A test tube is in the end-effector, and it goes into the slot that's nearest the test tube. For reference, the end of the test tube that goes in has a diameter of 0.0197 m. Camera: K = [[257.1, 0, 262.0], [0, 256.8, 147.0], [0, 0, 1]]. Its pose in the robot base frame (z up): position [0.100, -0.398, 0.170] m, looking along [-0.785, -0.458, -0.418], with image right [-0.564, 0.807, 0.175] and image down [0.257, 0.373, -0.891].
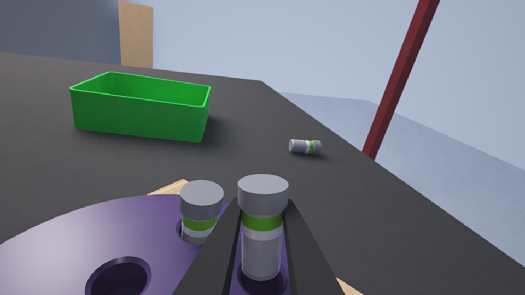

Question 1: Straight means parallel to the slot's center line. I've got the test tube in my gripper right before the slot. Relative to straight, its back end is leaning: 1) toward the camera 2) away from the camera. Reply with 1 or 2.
2
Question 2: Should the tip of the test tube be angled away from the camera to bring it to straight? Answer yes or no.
yes
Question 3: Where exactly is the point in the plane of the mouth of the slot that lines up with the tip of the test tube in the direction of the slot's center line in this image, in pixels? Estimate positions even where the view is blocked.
[259, 271]
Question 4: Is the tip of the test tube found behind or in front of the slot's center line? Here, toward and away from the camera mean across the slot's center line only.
Behind
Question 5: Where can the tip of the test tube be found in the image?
[260, 267]
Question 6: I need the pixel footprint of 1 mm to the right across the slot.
2.0
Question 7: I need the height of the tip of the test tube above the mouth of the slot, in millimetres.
3.0
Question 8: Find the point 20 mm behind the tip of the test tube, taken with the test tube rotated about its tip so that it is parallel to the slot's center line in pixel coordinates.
[267, 239]
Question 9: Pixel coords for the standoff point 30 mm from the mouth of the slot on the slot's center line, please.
[274, 231]
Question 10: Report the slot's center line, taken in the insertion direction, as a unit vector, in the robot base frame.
[0.00, 0.00, -1.00]
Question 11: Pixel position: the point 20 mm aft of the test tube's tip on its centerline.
[261, 233]
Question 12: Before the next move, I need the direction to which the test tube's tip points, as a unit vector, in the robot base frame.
[0.06, 0.22, -0.97]
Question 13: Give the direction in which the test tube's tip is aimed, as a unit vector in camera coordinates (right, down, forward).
[-0.03, 0.97, 0.26]
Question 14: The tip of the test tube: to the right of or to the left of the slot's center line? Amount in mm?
1.8 mm left
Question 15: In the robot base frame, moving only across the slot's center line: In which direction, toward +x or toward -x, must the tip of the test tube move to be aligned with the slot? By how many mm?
0.6 mm +x
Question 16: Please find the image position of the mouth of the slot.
[262, 275]
